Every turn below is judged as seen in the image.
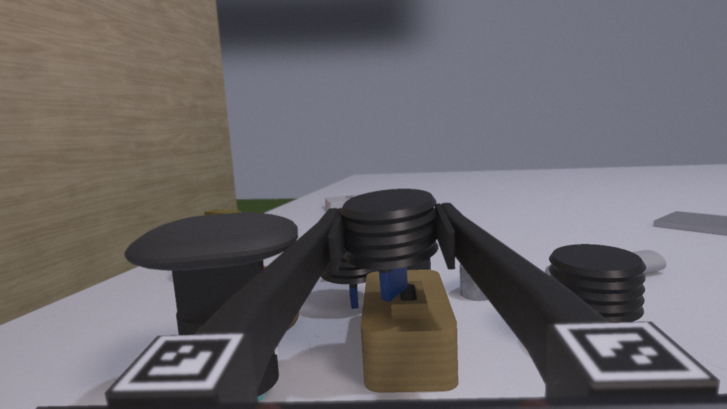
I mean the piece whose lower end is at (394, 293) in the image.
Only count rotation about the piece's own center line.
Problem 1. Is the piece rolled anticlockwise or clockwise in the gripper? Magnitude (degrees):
Clockwise, 30 deg
